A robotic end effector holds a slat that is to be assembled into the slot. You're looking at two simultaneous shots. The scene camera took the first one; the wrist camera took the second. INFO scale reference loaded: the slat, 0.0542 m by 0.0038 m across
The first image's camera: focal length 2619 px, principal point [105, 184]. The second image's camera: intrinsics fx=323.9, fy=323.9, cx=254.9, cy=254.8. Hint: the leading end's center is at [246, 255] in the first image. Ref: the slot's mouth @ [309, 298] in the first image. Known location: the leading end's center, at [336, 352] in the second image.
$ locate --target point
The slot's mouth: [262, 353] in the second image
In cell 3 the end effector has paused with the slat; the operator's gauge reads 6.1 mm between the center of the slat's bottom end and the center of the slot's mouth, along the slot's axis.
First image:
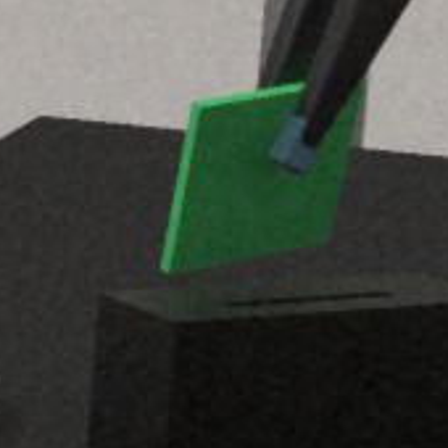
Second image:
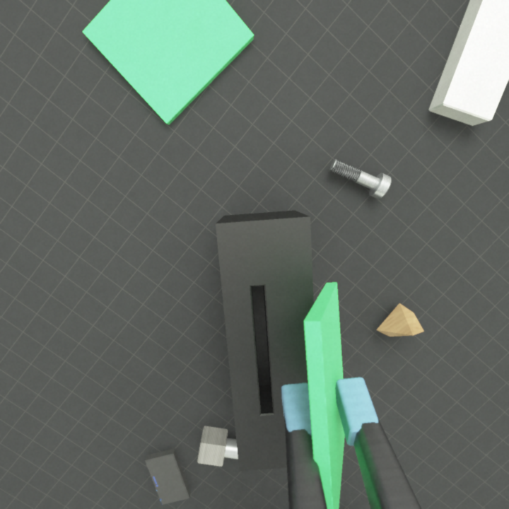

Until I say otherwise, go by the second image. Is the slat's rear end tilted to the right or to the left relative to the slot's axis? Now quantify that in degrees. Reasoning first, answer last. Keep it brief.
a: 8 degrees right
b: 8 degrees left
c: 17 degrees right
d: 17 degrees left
Leading end at [336, 352]
50 mm back along its center line: [320, 432]
If it were straight, that would be at [393, 458]
The difference has a component of 61.9 px to the left
At about 4.32 px/mm, that's 61.9 / 4.32 = 14.3 mm
Its rear end leans asin(14.3 / 50) = 17° that way, so its leading end points to the right
Answer: d
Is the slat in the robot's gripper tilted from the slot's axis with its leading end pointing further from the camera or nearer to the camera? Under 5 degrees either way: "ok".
further
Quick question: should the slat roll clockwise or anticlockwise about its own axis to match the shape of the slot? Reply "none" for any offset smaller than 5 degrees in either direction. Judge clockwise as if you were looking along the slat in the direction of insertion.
none
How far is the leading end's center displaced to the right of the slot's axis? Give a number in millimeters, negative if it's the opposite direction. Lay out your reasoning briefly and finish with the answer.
Leading end at [336, 352], slot at [262, 353]
Gap along the axis ≈ 6.1 mm
Pushed straight in, it lands at [332, 345]
Its miss has a component of 69.0 px to the right
Scale that way ≈ 2.5 px/mm
Offset = 69.0 / 2.5 = 27.6 mm
Answer: 27.6
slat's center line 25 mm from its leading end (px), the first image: [262, 175]
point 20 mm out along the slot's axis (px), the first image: [316, 224]
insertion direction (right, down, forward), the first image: [-0.07, 0.98, 0.17]
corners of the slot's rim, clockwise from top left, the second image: [251, 286], [264, 285], [273, 413], [261, 414]
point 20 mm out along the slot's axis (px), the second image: [264, 381]
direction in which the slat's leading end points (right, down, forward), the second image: [0.31, -0.09, 0.95]
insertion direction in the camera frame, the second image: [-0.02, -0.19, 0.98]
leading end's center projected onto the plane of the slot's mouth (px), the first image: [244, 276]
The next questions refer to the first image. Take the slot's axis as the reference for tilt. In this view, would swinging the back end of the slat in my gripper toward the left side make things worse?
No
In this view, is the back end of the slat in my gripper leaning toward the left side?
No
